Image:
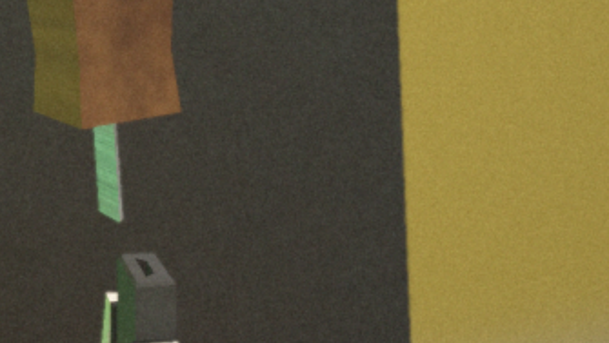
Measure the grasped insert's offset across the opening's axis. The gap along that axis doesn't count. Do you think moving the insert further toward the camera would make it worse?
No

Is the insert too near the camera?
No

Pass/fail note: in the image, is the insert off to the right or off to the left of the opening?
Off to the left

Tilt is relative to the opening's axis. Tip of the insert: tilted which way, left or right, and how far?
4° to the right

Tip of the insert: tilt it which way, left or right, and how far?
4° to the left

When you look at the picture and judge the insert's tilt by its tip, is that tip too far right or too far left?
The tip is too far right.
